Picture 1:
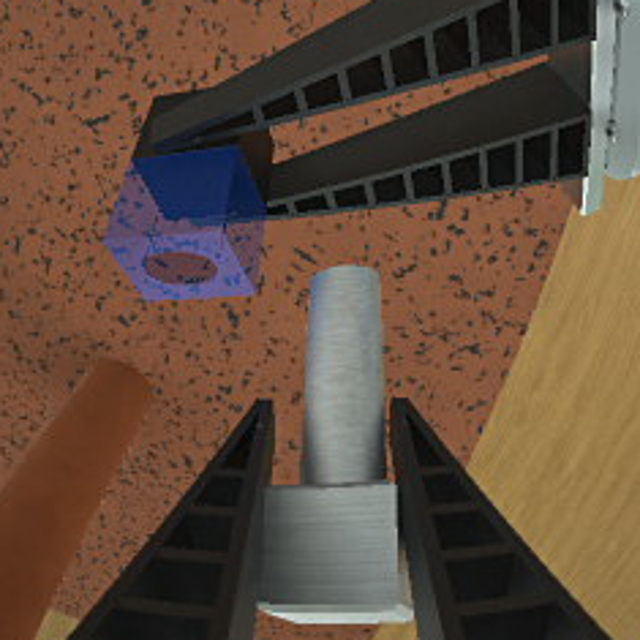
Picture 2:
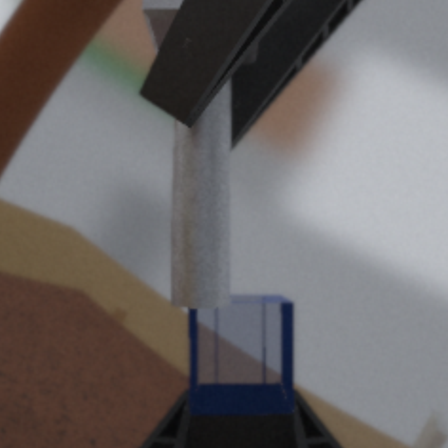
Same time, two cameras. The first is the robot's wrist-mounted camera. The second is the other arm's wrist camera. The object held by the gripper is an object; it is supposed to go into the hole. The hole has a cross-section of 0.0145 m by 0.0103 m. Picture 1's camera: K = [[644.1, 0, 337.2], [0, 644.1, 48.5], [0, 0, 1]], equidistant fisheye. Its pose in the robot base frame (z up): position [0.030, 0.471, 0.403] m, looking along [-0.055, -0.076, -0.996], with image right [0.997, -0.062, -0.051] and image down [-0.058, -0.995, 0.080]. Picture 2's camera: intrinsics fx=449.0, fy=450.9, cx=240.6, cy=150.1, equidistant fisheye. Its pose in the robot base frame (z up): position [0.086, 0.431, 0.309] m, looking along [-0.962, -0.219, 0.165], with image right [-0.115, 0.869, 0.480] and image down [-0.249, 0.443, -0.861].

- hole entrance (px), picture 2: [240, 298]
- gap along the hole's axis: 1 mm
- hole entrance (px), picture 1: [179, 268]
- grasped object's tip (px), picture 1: [344, 279]
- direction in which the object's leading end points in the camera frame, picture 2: [0.01, 0.97, -0.25]
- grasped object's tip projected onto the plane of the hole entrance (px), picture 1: [344, 274]
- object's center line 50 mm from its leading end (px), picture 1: [341, 560]
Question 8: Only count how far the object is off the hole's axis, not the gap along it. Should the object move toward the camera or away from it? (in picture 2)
away
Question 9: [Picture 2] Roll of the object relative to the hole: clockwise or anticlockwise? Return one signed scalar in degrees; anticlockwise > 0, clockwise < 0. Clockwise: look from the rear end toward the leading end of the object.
1
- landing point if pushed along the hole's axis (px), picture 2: [200, 313]
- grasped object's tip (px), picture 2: [200, 304]
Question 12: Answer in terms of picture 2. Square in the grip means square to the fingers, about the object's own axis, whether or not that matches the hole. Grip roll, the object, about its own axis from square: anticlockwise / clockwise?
anticlockwise
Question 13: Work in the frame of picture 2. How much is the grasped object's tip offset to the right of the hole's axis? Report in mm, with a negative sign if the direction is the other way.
-7
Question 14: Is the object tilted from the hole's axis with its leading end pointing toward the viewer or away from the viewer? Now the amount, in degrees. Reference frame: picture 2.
0°
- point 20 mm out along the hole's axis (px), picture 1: [159, 363]
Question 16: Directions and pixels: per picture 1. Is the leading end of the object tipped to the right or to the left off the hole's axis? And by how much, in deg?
0°
